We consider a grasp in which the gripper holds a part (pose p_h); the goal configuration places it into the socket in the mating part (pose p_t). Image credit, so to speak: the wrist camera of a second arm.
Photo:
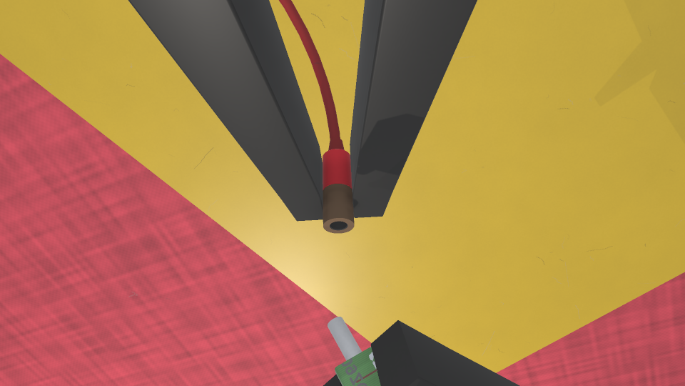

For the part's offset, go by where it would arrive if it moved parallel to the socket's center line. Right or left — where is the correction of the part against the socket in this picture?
Right
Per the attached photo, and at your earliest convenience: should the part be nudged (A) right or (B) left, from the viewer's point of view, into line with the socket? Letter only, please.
A
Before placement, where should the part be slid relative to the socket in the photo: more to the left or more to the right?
It should be slid more to the right.
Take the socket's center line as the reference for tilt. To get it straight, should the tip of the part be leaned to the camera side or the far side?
Lean it 7° to the camera side.
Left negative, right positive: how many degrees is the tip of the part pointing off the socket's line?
-27°
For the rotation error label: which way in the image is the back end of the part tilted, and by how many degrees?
Right, 27°
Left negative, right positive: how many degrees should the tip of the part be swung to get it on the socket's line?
27°
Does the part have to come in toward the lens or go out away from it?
out
